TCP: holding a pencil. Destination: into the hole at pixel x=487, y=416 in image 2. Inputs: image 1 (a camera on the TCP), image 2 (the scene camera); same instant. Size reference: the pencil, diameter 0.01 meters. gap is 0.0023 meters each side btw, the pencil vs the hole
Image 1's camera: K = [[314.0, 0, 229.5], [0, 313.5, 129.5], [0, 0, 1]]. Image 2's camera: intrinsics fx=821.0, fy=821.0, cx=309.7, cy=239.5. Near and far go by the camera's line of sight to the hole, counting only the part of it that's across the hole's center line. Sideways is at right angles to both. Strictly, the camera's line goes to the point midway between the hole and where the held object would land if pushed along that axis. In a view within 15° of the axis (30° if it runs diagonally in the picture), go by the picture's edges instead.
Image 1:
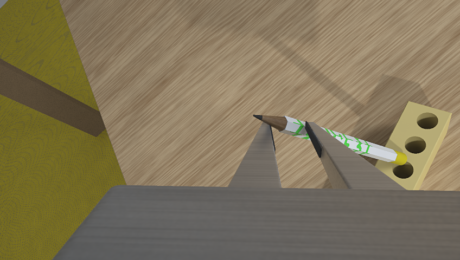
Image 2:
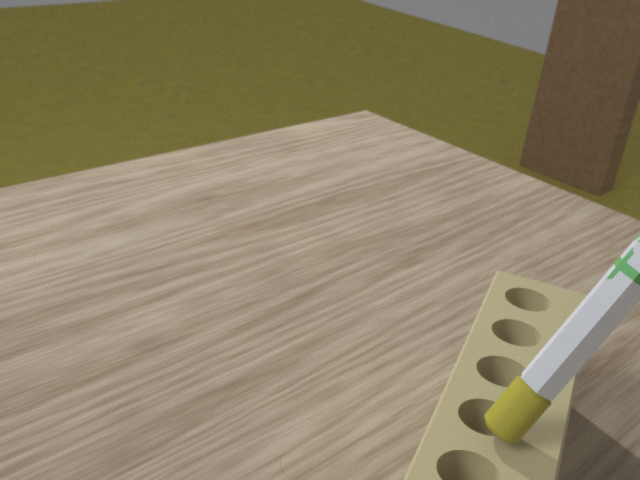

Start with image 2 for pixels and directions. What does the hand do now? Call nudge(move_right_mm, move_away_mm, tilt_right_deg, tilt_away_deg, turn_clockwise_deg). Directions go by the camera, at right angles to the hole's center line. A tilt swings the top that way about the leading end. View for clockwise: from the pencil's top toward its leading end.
nudge(-3.5, 7.1, -24, -18, 0)

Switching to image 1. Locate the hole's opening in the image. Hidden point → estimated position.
(402, 169)

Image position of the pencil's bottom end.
(401, 159)

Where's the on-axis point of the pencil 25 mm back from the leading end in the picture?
(382, 153)

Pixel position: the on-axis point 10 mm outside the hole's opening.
(402, 165)

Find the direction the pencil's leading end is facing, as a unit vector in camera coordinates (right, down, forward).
[0.83, 0.21, 0.51]

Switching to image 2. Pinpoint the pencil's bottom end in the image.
(498, 431)

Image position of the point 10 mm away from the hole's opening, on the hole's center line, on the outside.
(495, 384)

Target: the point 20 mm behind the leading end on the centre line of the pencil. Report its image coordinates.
(551, 369)

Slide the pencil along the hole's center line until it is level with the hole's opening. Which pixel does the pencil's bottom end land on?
(496, 438)

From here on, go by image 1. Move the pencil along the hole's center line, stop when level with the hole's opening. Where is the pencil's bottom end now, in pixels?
(401, 159)
